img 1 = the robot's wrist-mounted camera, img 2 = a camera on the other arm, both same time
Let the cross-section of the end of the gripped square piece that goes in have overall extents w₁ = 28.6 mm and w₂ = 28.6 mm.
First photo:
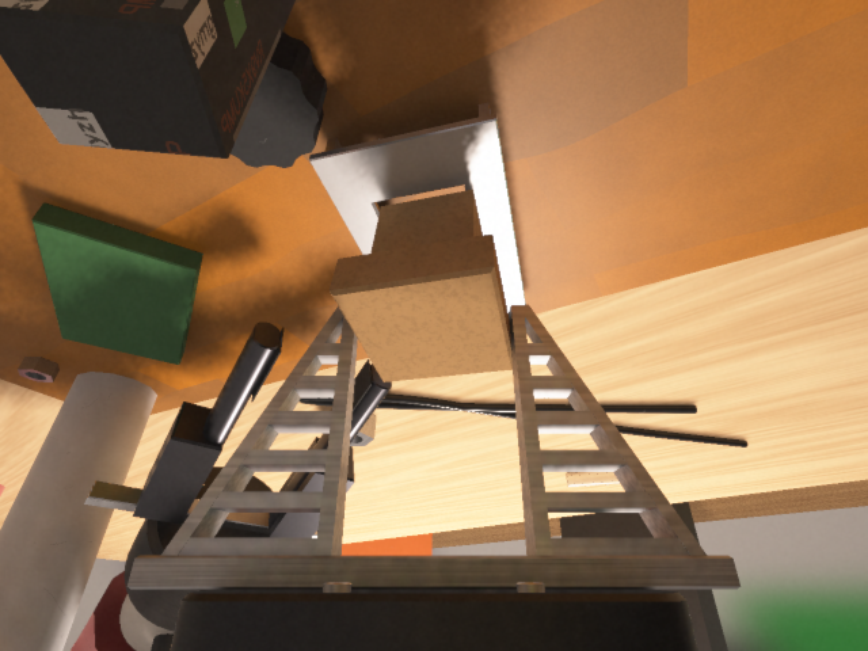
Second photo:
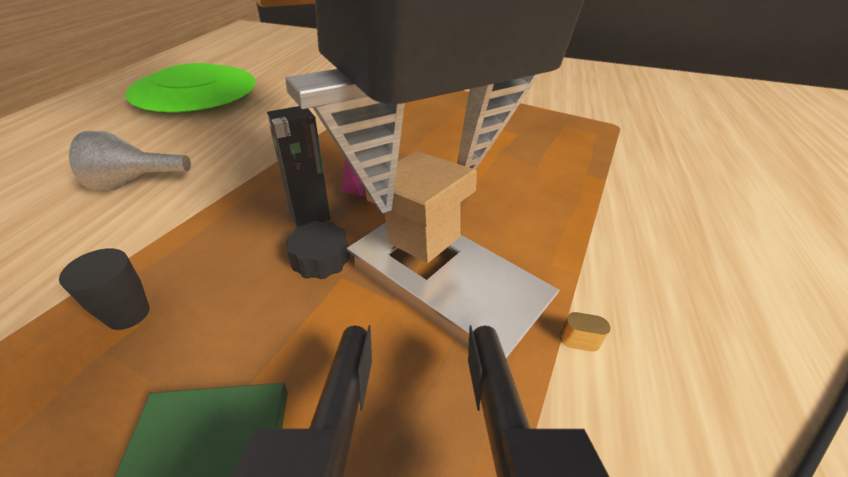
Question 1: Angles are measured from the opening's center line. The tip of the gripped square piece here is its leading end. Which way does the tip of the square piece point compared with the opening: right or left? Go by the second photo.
Right

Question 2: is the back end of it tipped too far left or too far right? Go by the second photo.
left

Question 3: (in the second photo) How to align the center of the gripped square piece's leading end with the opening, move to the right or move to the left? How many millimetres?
0 mm

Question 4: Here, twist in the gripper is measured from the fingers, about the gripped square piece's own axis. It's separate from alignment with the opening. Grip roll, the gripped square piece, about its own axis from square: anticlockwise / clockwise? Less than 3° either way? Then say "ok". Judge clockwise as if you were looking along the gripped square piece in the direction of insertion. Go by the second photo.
anticlockwise

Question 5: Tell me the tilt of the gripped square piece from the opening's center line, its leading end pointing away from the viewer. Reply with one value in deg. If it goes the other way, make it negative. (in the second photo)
-4.4

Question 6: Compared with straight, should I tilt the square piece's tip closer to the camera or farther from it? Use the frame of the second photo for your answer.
Farther from the camera.

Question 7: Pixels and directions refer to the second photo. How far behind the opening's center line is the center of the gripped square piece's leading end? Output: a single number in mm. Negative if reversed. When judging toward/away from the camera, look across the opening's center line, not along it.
4

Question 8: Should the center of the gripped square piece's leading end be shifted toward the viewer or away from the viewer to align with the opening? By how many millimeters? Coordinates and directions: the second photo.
toward, 4 mm
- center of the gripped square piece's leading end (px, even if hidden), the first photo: (437, 233)
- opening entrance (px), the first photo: (430, 228)
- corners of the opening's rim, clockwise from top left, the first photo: (373, 204), (464, 186), (480, 251), (402, 263)
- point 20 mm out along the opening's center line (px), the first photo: (428, 275)
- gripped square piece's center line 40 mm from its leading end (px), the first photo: (430, 328)
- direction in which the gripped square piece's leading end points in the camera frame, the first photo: [0.05, -0.76, 0.65]
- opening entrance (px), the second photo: (423, 251)
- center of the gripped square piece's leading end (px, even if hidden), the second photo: (424, 241)
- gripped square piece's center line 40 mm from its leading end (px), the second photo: (420, 178)
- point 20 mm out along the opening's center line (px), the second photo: (424, 224)
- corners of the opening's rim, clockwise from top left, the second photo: (386, 252), (420, 228), (459, 250), (426, 278)
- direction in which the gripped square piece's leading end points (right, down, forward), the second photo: [0.06, 0.79, 0.61]
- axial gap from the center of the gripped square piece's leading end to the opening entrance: 5 mm
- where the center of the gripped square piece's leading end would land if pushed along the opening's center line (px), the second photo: (424, 247)
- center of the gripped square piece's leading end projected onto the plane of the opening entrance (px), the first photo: (438, 223)
